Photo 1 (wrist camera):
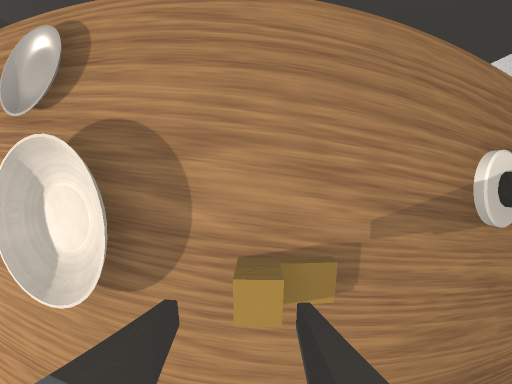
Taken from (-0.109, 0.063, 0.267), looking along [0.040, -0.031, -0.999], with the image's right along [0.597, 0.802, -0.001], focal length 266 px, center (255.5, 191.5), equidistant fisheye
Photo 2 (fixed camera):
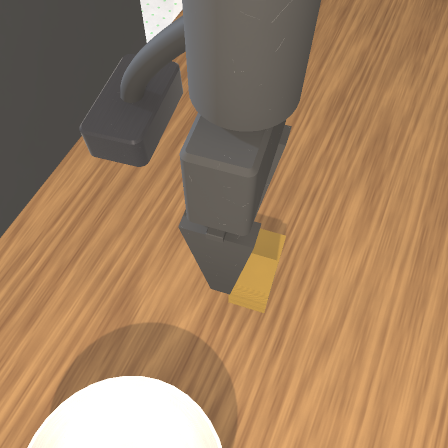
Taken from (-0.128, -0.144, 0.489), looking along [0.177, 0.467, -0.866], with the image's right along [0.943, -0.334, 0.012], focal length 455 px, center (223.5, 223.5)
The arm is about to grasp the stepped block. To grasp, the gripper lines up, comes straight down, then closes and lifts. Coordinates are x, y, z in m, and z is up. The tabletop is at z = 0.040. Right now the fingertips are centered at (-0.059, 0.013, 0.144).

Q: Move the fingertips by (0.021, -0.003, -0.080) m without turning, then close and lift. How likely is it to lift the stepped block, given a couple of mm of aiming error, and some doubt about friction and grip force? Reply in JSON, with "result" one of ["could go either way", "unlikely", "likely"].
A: {"result": "likely"}

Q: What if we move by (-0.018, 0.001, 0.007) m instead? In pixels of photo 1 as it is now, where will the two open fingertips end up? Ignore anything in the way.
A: (152, 290) and (278, 295)

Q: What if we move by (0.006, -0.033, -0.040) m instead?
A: (166, 313) and (253, 318)
